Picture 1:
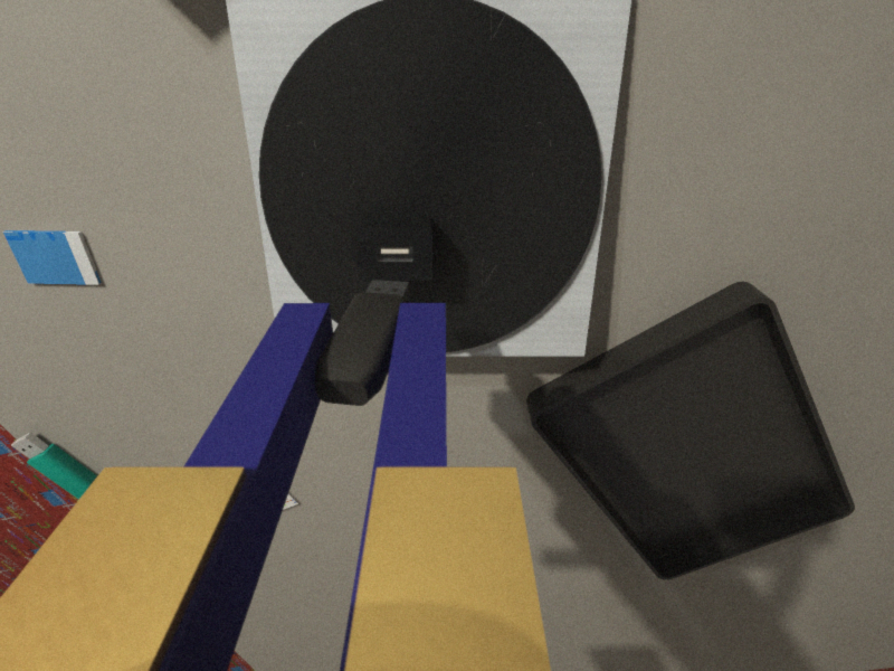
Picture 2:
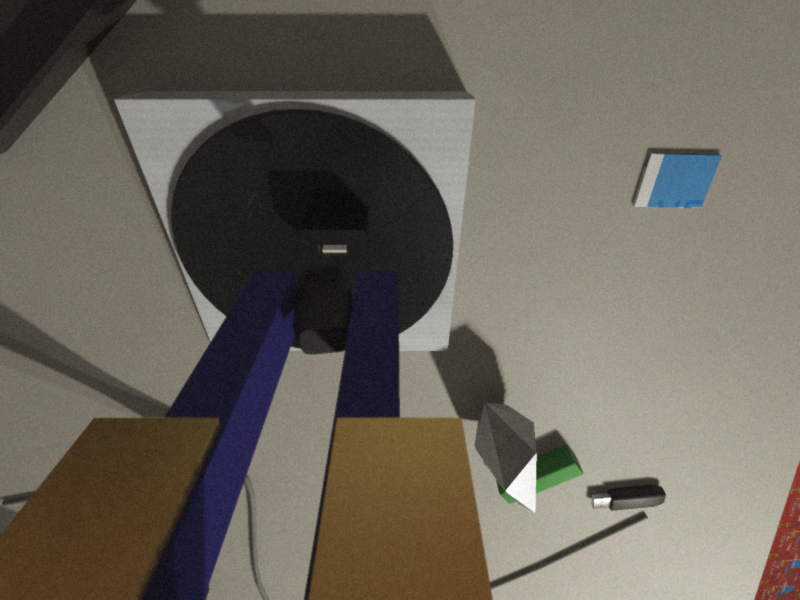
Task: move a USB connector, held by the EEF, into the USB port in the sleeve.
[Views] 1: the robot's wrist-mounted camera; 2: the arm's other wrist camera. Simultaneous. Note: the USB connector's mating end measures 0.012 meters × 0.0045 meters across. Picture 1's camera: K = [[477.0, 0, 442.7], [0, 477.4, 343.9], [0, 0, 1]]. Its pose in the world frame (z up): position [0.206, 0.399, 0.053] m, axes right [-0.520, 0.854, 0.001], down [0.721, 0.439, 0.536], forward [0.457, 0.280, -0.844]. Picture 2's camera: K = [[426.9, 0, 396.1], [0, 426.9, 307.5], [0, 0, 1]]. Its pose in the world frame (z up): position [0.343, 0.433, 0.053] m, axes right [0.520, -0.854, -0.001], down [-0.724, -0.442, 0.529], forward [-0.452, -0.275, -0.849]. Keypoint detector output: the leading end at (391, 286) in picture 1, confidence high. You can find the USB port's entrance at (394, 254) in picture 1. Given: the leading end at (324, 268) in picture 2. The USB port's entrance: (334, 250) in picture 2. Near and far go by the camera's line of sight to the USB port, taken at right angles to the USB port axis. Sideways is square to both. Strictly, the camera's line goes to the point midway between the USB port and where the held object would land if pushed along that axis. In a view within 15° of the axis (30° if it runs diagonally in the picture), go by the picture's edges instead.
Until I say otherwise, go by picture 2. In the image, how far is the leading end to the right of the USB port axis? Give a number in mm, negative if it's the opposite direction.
-2
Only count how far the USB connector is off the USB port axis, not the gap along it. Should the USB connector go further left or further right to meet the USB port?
right
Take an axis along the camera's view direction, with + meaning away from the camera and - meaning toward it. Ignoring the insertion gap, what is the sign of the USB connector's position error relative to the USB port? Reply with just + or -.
-
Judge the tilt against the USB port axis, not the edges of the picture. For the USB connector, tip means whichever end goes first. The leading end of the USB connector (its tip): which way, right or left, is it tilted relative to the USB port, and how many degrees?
Left, 5°
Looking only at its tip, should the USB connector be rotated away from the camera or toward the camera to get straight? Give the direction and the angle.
Toward the camera, 15°
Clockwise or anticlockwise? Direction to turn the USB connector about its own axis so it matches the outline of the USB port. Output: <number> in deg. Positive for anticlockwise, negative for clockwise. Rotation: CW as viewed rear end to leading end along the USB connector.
0
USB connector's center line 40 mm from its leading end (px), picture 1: (353, 366)
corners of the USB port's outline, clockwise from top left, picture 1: (376, 246), (412, 246), (413, 261), (376, 261)
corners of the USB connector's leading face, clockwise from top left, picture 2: (307, 263), (340, 261), (341, 273), (308, 275)
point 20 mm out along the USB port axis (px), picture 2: (328, 280)
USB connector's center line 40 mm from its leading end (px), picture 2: (324, 322)
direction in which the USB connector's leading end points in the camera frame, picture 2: [-0.15, -0.46, 0.88]
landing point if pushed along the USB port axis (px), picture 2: (331, 238)
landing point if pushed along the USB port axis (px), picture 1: (396, 269)
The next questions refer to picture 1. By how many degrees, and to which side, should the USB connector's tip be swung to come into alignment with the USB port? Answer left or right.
3 degrees, left
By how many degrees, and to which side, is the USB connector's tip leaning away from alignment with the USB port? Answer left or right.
3 degrees, right
